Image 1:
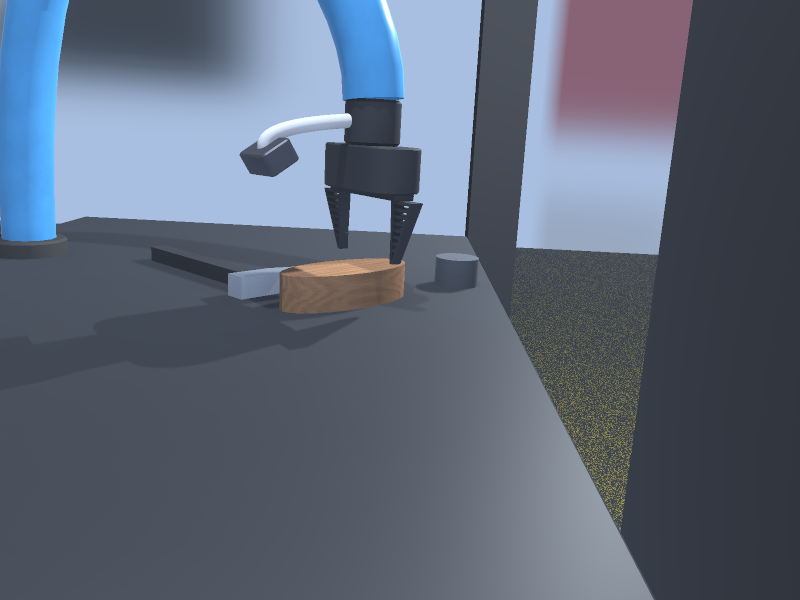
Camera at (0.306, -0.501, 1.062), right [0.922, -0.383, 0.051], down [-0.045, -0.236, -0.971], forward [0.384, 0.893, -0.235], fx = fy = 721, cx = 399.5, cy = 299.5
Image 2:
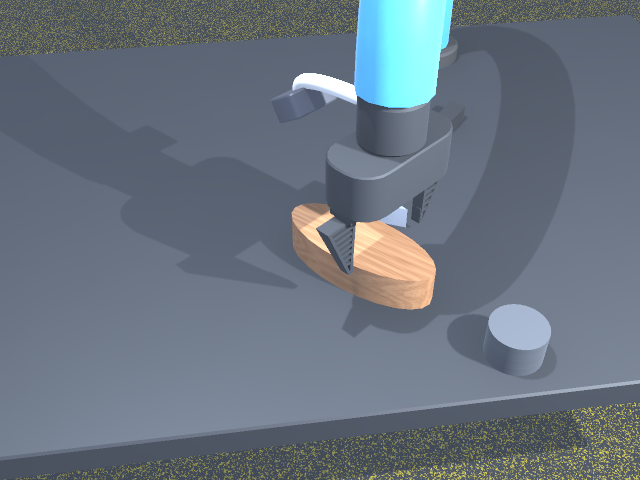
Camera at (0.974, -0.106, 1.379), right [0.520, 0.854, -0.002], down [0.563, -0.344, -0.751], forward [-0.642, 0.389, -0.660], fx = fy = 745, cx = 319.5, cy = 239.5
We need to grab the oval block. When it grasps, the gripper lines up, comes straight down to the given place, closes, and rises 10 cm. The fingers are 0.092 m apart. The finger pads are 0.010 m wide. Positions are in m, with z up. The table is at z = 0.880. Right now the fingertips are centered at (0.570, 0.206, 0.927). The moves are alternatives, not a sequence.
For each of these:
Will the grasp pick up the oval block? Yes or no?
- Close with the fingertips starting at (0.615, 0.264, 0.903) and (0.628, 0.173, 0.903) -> No
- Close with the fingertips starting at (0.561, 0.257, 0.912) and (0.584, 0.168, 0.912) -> Yes
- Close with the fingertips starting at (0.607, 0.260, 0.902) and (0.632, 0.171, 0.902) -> No
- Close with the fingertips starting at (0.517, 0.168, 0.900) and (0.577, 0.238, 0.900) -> No
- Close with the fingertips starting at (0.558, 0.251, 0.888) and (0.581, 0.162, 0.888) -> Yes
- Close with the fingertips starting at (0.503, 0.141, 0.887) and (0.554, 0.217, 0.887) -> No
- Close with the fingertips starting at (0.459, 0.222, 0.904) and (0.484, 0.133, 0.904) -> No
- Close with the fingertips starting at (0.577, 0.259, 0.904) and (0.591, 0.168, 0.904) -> Yes
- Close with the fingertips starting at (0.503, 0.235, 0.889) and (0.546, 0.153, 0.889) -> Yes
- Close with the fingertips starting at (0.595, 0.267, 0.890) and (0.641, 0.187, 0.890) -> No
